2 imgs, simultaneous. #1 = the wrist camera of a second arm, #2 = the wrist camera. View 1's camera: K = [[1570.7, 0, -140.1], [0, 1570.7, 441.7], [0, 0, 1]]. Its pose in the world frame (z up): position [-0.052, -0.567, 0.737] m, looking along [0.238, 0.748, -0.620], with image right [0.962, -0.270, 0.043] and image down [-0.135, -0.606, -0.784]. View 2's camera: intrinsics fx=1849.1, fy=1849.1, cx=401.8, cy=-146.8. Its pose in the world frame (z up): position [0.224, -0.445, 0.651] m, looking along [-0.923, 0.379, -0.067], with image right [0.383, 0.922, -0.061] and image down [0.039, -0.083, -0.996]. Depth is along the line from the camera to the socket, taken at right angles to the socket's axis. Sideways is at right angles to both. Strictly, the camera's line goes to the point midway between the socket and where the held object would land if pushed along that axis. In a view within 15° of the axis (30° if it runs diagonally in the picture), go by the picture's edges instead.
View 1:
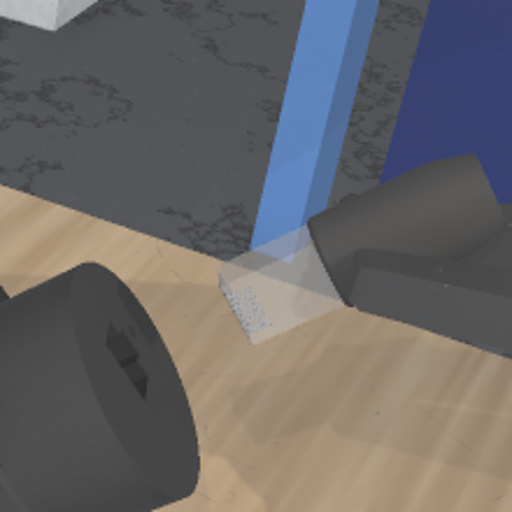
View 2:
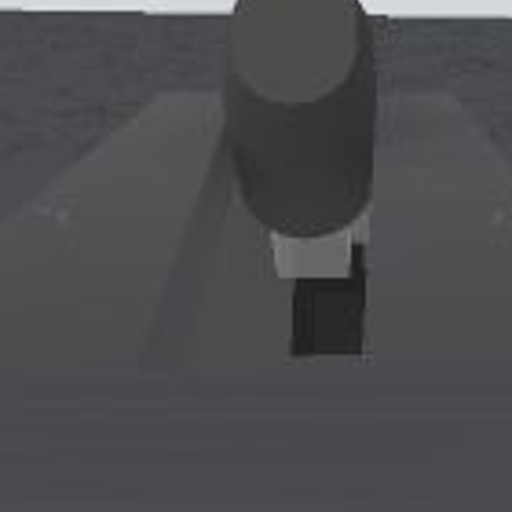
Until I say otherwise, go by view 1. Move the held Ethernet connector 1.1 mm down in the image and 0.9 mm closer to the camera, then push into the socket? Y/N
No. Swing the held Ethernet connector's back end 6 deg closer to the camera, pivoting on its tip. Then make that move, and push it straight in.

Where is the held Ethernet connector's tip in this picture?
[234, 306]

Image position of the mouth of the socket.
[127, 360]

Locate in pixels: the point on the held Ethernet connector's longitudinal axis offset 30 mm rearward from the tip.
[425, 219]

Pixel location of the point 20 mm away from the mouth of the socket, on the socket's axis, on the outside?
[242, 310]

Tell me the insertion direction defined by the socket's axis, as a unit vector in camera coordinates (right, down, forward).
[-0.80, 0.36, 0.49]

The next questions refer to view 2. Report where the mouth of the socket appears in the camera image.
[328, 296]

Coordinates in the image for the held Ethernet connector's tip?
[315, 217]

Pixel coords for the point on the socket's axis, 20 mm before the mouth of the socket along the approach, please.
[299, 218]

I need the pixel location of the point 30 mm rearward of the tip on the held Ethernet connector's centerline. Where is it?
[300, 84]

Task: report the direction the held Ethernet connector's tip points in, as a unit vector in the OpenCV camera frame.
[0.00, 0.52, 0.85]

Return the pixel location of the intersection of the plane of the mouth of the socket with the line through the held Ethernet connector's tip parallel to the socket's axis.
[341, 290]

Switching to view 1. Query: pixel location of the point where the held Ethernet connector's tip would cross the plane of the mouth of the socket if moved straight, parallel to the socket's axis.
[126, 353]
